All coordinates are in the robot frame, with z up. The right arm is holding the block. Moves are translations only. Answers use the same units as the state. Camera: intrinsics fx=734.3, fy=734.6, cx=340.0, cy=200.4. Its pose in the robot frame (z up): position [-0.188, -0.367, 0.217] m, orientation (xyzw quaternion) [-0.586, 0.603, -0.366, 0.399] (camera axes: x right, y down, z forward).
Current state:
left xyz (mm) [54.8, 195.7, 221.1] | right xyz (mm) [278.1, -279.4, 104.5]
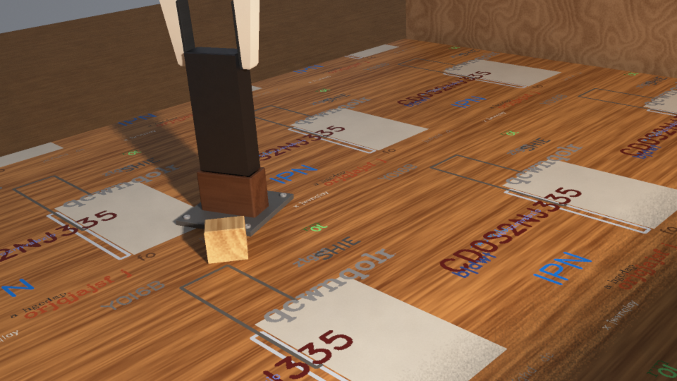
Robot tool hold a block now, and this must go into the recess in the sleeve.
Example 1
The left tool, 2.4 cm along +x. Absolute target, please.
[78.8, 195.7, 221.1]
